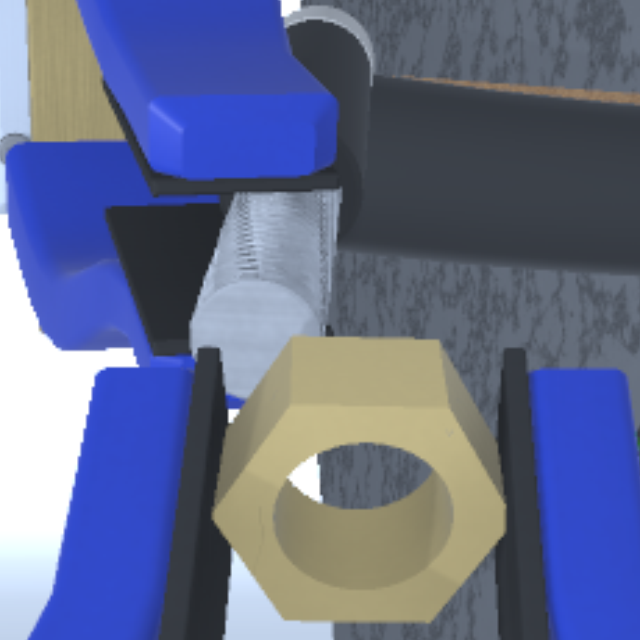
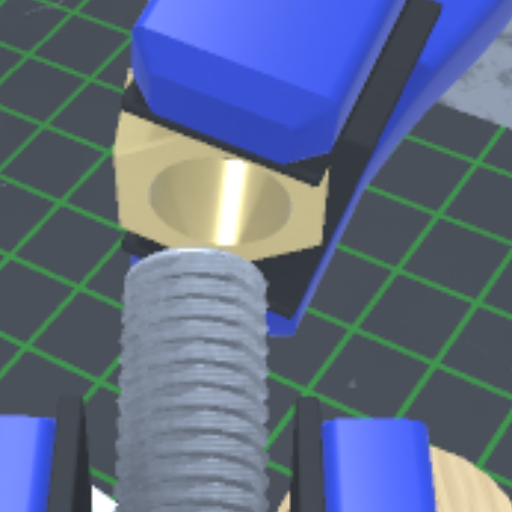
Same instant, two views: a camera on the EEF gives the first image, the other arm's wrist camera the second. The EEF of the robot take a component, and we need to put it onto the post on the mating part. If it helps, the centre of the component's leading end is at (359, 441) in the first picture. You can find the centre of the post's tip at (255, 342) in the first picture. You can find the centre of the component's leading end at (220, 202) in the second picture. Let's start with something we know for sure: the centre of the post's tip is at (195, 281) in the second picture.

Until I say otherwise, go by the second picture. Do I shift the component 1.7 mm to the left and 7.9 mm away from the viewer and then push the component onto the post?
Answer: No. That move goes the wrong way. Swing the component's tail end 6° to the left and 3° toward the viewer, pivoting on its leading end. Shift the component 1.7 mm to the left and 7.9 mm toward the viewer. Then push it straight on.
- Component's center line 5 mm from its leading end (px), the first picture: (361, 485)
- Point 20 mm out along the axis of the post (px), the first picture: (225, 475)
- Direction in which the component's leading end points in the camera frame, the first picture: [-0.06, -0.47, 0.88]
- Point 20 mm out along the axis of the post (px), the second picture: (199, 49)
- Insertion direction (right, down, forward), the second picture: [-0.01, 0.88, -0.48]
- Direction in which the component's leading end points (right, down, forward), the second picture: [-0.11, 0.84, -0.52]
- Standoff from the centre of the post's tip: 11.6 mm
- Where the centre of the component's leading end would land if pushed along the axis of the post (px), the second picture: (218, 336)
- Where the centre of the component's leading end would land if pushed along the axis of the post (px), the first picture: (363, 368)
